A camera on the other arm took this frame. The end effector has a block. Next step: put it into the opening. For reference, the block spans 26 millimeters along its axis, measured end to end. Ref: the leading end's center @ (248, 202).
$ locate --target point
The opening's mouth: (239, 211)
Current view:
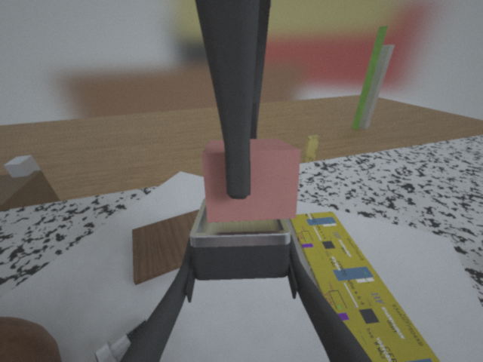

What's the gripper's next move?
Roll the block 3 deg clockwise, as seen from its back end. Move the block 4.0 mm left and 7.0 mm farther from the camera. Then slide it straight in.
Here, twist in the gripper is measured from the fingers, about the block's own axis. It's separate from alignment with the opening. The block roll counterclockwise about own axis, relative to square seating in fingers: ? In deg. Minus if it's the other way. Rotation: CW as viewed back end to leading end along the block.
11
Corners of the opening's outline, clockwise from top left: (208, 198), (270, 196), (284, 230), (196, 233)
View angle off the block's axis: 66 deg
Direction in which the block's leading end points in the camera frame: [0.02, 0.95, 0.31]
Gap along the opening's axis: 8.1 mm
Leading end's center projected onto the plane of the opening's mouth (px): (248, 218)
